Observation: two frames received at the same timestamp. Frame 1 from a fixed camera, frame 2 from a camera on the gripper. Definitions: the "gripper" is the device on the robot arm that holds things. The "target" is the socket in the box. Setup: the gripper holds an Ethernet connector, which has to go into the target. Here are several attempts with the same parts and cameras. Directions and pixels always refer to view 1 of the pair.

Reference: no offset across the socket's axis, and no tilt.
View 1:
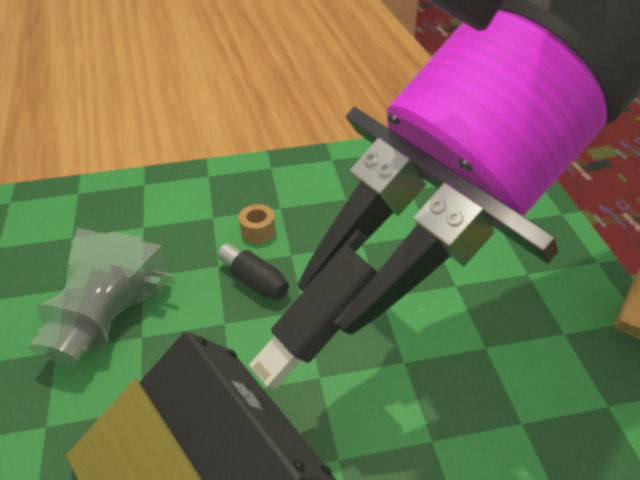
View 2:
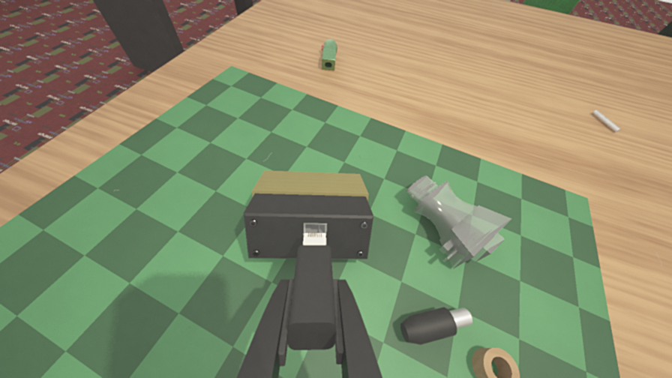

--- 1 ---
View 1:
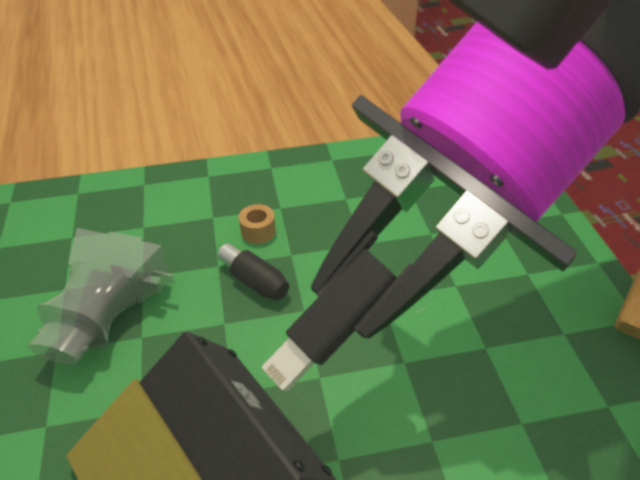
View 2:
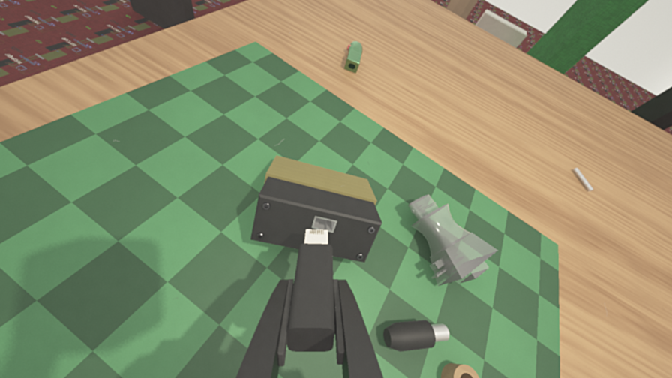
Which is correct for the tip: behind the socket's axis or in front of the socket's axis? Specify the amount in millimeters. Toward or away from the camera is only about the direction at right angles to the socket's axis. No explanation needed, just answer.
2.3 mm in front
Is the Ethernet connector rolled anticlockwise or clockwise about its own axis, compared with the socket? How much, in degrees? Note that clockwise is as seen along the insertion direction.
13° anticlockwise

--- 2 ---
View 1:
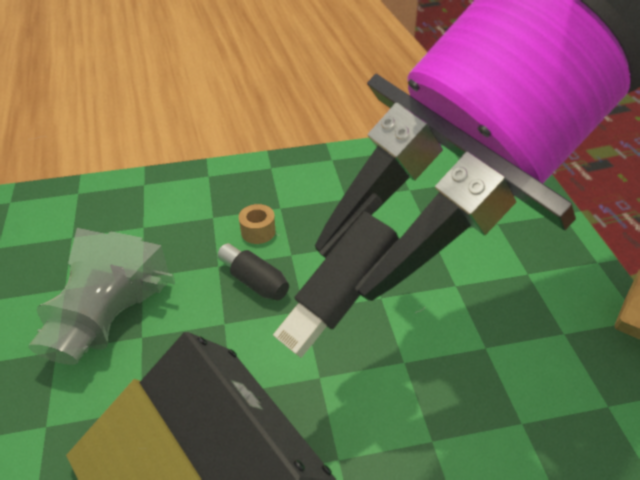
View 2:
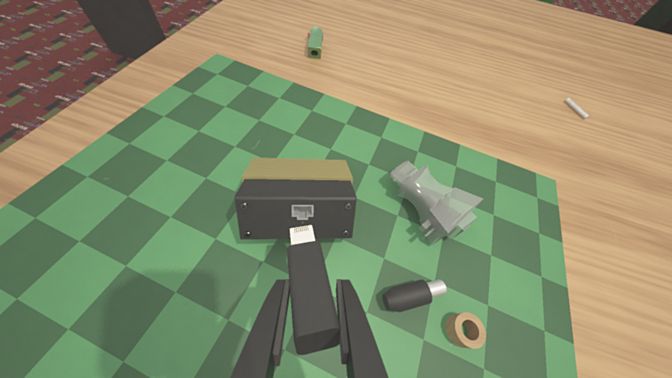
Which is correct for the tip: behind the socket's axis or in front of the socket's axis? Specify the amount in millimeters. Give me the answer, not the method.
1.4 mm in front
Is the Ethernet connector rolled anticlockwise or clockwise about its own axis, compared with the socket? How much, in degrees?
6° anticlockwise

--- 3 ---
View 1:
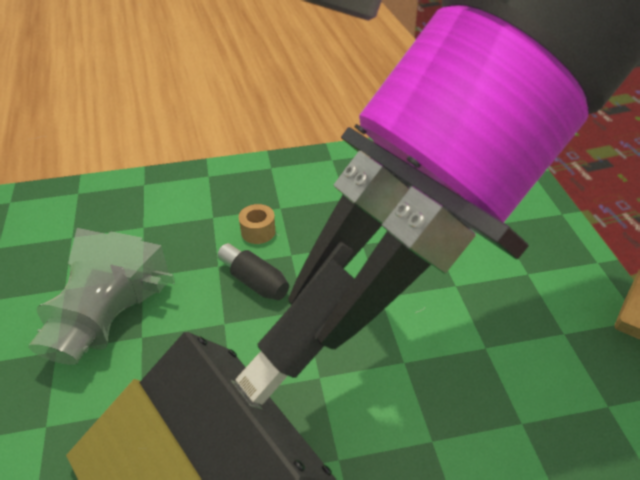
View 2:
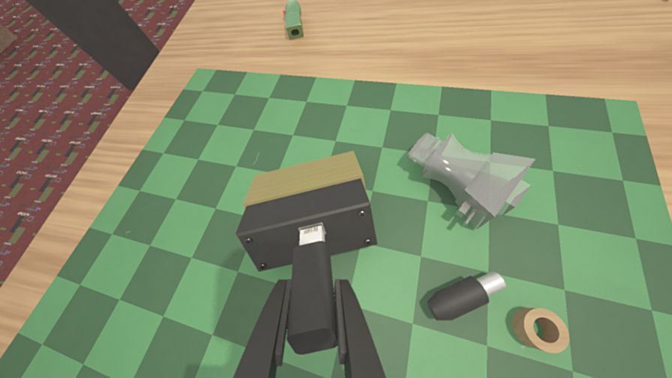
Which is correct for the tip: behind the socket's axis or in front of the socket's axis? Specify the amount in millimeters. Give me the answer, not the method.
0.0 mm
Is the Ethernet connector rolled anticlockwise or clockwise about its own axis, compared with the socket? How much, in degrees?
0°
